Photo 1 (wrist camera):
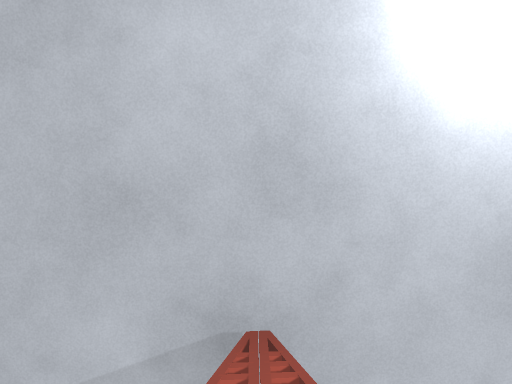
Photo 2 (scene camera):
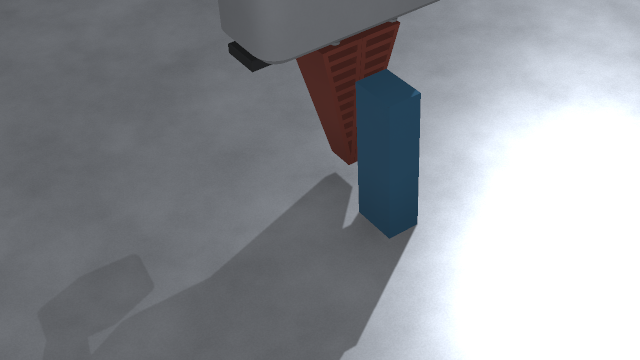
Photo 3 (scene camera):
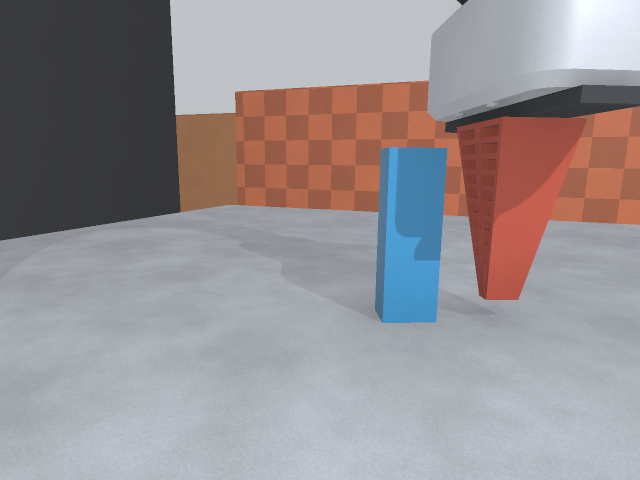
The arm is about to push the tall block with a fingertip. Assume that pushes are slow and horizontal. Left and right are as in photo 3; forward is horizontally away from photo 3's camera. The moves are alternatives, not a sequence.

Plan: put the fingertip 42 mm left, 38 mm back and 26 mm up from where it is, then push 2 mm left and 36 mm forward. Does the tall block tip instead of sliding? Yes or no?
Yes

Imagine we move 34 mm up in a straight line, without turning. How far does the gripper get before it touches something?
All the way
